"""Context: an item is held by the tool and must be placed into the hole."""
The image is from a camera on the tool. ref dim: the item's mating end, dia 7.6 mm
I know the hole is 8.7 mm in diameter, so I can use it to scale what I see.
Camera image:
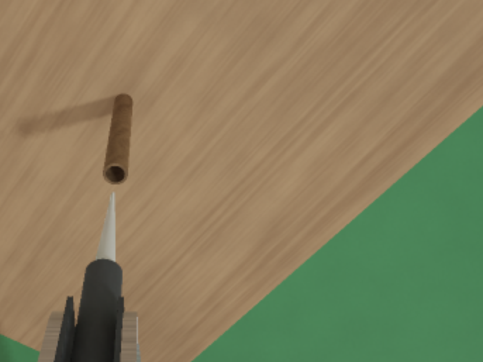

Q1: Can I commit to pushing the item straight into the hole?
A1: Yes. It's lined up and straight, so guide it straight in.

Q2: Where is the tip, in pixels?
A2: [113, 193]

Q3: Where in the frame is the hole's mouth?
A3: [115, 174]

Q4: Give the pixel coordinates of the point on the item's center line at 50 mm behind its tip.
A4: [102, 283]

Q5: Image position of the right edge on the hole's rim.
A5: [124, 175]

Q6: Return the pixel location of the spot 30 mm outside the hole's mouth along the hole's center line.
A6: [110, 215]

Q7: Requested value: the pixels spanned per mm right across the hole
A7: 2.2

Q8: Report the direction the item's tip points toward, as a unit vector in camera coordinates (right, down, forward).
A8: [0.00, -0.44, 0.90]

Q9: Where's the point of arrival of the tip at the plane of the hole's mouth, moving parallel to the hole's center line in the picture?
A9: [115, 174]

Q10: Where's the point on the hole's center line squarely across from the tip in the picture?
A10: [113, 193]
